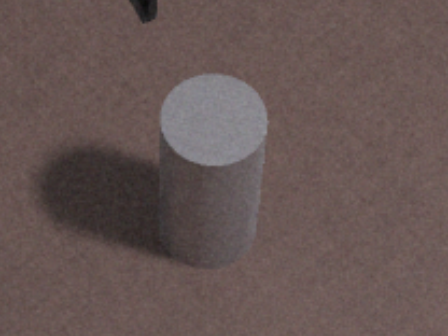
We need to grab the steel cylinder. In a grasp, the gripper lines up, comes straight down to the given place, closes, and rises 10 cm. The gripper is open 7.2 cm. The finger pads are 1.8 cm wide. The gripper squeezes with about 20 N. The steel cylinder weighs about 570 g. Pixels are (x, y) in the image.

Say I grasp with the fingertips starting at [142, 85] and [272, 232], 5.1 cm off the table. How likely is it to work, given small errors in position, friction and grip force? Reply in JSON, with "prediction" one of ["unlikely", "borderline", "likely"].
{"prediction": "likely"}
